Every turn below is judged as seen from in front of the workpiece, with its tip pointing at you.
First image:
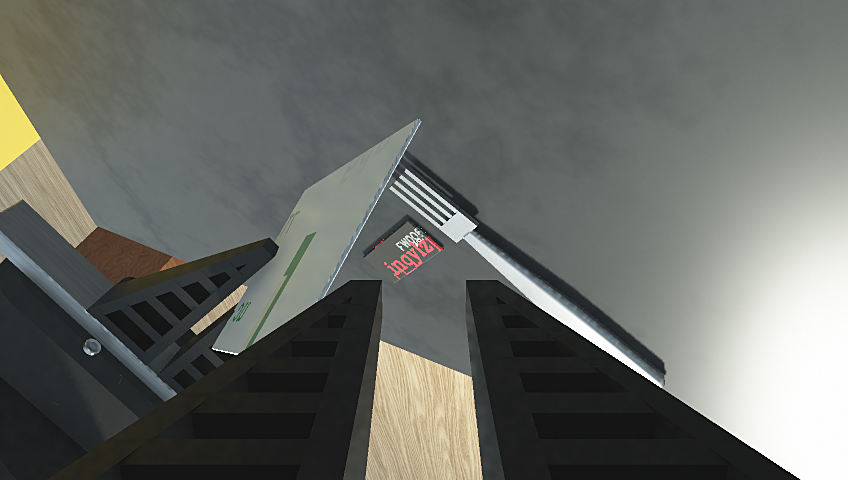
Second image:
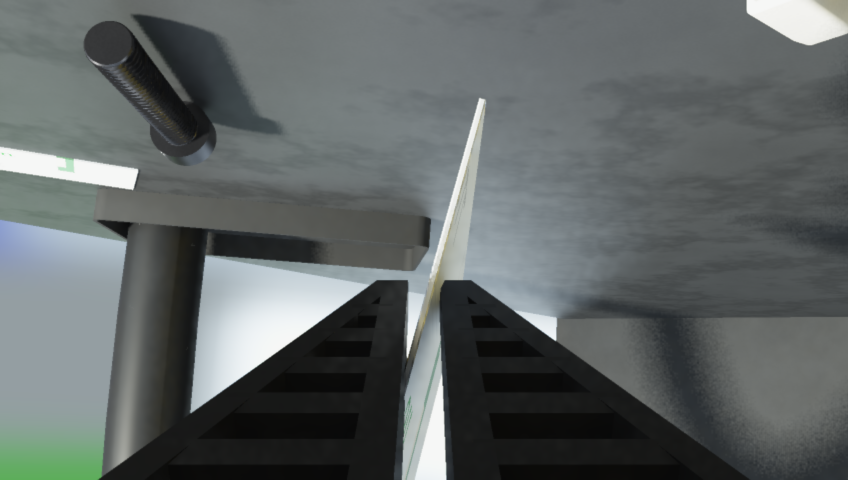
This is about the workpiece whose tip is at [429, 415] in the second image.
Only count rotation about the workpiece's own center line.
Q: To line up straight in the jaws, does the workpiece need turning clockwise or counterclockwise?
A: Clockwise
